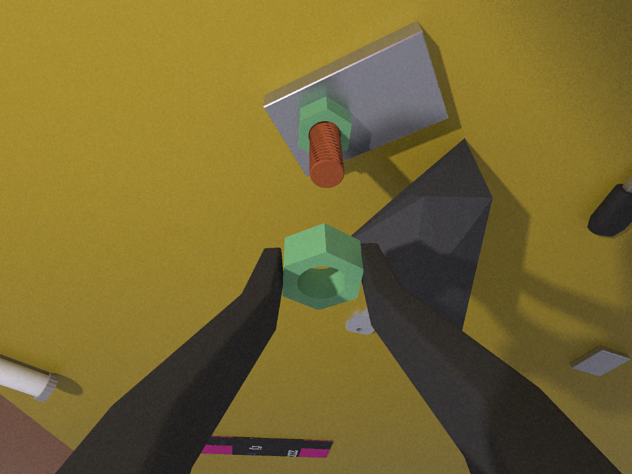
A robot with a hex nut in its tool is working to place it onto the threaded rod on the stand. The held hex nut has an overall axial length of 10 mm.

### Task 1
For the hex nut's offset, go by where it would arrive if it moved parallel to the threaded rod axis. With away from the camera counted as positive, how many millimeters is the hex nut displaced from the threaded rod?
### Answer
-4 mm

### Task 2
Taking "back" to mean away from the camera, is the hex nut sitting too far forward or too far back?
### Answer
too far forward

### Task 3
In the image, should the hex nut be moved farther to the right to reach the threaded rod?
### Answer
Yes

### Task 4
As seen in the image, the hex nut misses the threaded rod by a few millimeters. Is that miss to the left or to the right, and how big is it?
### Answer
To the left, 3 mm

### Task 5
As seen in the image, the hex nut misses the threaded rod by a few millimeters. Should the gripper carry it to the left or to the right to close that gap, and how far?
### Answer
To the right, 3 mm
